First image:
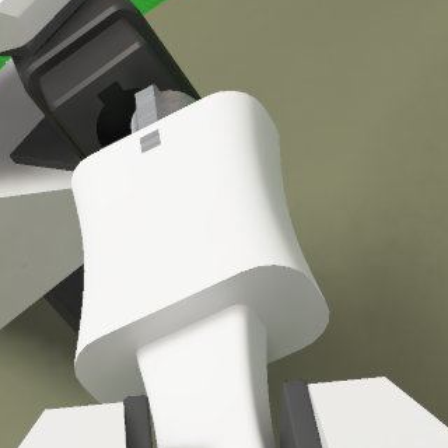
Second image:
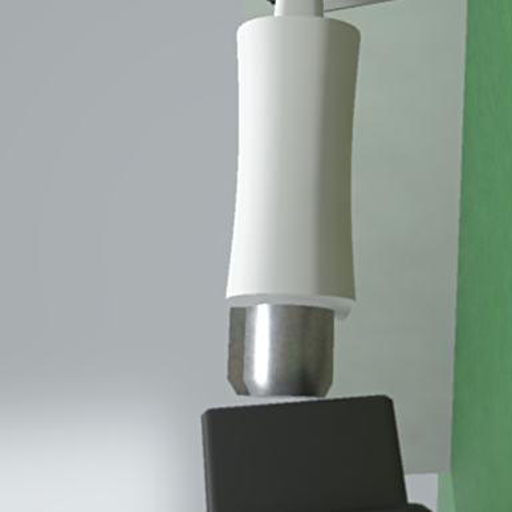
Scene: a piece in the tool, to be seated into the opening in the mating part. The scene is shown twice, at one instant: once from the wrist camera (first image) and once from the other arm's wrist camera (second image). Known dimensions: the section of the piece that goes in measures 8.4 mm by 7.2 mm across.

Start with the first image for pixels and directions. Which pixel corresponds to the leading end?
(168, 116)

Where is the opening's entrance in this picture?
(134, 125)

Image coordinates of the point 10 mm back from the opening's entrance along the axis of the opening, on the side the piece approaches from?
(161, 167)

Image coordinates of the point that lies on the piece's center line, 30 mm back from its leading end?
(204, 367)

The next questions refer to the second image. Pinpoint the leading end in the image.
(287, 397)

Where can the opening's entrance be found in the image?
(294, 423)

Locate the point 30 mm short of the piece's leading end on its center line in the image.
(298, 38)

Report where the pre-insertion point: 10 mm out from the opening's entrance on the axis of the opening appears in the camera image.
(282, 300)

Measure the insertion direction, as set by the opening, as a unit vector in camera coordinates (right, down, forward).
[0.09, 0.89, -0.45]

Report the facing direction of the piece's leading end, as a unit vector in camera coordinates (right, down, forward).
[-0.03, 0.98, -0.18]

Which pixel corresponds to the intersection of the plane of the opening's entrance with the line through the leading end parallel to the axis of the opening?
(290, 435)

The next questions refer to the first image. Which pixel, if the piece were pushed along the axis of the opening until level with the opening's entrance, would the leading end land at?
(159, 104)

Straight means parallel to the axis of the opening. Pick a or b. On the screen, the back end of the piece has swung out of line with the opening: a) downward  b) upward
a

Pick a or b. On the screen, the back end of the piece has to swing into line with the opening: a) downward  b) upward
b

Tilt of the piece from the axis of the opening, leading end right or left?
right

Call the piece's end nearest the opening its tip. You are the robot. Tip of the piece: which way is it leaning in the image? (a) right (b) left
a

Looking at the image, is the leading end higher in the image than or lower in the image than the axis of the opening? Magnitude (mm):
higher, 2 mm

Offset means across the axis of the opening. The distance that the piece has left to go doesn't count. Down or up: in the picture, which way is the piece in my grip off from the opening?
up

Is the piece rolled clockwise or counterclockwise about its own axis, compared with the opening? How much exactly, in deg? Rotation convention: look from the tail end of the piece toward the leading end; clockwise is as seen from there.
clockwise, 1°

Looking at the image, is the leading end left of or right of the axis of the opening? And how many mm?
right, 3 mm
